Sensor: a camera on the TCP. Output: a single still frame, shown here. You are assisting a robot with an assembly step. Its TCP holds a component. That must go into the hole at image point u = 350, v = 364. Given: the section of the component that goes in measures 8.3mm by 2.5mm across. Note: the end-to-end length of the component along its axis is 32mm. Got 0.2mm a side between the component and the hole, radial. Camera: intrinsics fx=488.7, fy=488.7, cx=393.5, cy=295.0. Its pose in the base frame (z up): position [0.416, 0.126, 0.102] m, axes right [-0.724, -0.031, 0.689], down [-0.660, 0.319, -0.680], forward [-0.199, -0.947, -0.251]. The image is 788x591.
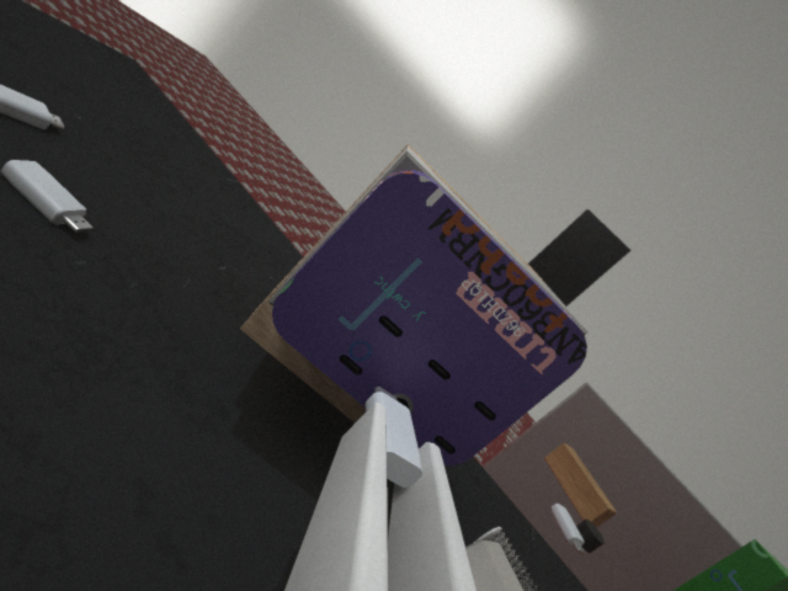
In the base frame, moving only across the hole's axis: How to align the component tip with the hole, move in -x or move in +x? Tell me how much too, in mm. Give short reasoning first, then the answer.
Move right ≈ -12.0 mm, along [-0.83, 0.00, 0.56]
Move away from the camera ≈ -6.5 mm, along [-0.56, 0.00, -0.83]
x: -12.0 × -0.83 + -6.5 × -0.56 = 13.6 mm
So: +x, 13.6 mm
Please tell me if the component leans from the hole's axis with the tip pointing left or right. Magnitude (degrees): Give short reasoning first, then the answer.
Tip at (385, 394)
30 mm back along its center line: (396, 462)
If it were straight, that would be at (379, 455)
The difference has a component of 17.8 px right
At about 3.98 px/mm, that's 17.8 / 3.98 = 4.5 mm
Its back end leans asin(4.5 / 30) = 9° that way, so its tip points left
So: left, 9°
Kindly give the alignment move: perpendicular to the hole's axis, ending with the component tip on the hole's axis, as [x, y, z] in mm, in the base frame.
[13.6, 0.0, -1.4]
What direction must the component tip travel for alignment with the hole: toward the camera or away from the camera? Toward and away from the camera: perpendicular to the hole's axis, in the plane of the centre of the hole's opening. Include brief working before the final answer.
Tip at (385, 394), hole at (350, 364)
Gap along the axis ≈ 3.1 mm
Pushed straight in, it lands at (385, 389)
Its miss has a component of 18.5 px away from the camera
Scale that way ≈ 2.86 px/mm
Offset = 18.5 / 2.86 = 6.5 mm
So: toward
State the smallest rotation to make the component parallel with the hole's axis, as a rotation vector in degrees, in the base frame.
[-2, 0, -9]
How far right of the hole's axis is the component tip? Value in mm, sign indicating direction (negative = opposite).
12.0
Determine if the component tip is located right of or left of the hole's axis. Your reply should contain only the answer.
right
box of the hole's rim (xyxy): [339, 354, 362, 375]
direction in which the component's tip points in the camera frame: [-0.11, -0.39, 0.91]
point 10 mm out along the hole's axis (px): (346, 380)
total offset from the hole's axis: 13.7 mm
